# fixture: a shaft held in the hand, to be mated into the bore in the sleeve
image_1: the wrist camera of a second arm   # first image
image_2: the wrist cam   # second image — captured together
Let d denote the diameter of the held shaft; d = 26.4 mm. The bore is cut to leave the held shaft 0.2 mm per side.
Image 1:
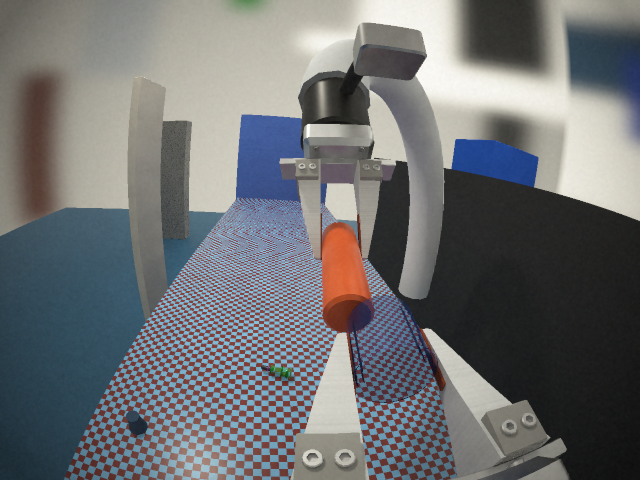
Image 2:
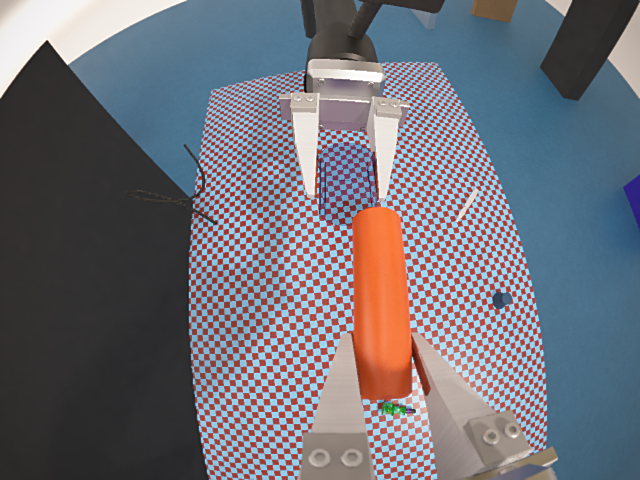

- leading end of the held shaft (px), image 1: (349, 317)
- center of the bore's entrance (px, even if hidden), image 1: (379, 322)
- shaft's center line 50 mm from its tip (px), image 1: (342, 264)
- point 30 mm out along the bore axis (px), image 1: (368, 289)
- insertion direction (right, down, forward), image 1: [0.02, 0.38, -0.92]
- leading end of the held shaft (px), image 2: (375, 217)
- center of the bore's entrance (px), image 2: (348, 213)
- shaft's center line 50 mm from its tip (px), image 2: (381, 308)
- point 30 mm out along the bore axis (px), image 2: (350, 265)
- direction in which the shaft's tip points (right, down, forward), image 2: [0.03, -0.88, 0.47]
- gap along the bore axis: 3.3 mm
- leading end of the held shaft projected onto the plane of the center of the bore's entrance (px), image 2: (375, 212)
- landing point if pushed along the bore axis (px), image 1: (349, 321)
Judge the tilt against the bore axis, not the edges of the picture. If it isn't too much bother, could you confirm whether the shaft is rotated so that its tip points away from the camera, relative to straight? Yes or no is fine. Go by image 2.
Yes
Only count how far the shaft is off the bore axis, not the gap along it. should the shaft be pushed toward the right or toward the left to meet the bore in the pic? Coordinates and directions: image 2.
toward the left
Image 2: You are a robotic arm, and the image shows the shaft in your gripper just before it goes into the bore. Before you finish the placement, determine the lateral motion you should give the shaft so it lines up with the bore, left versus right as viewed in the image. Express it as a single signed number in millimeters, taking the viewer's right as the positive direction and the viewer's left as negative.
-14.8 mm
